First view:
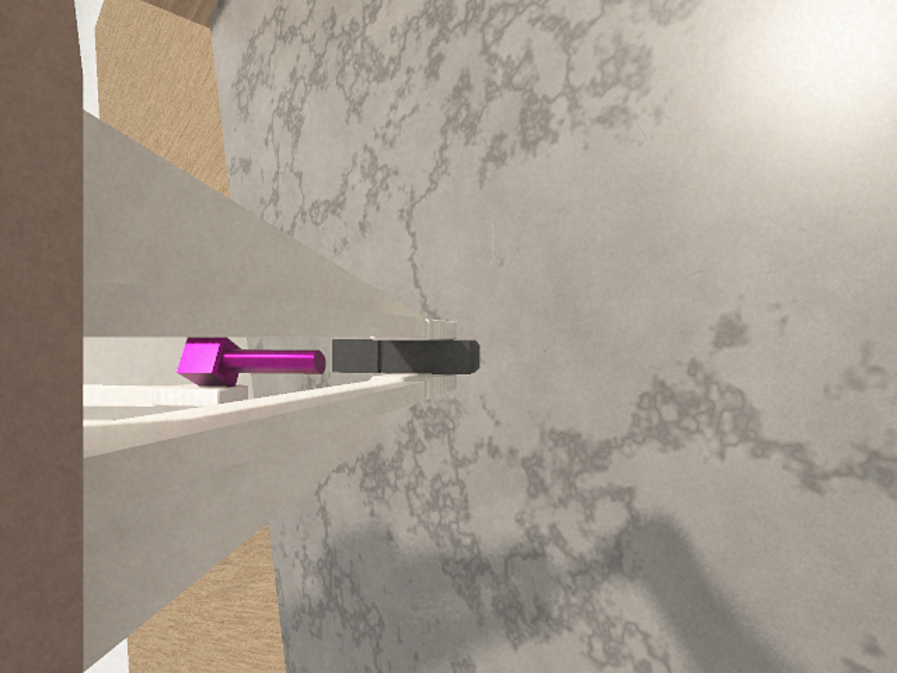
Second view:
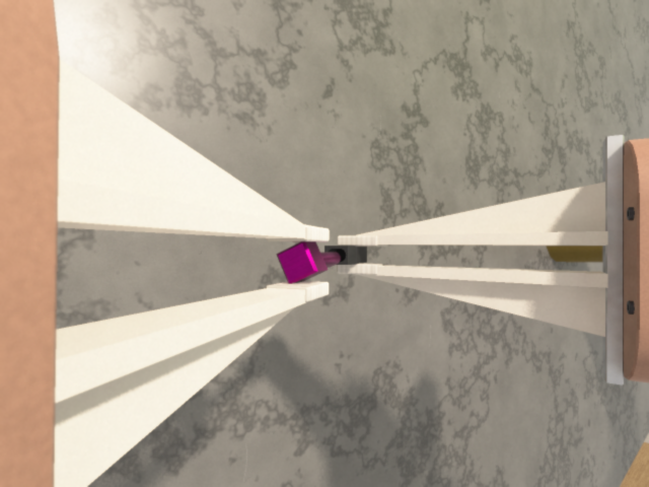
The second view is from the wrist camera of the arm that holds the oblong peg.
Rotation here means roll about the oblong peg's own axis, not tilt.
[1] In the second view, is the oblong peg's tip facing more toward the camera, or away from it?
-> away
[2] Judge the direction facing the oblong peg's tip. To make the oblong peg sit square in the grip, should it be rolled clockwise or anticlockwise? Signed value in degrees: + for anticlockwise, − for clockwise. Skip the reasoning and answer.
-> +25
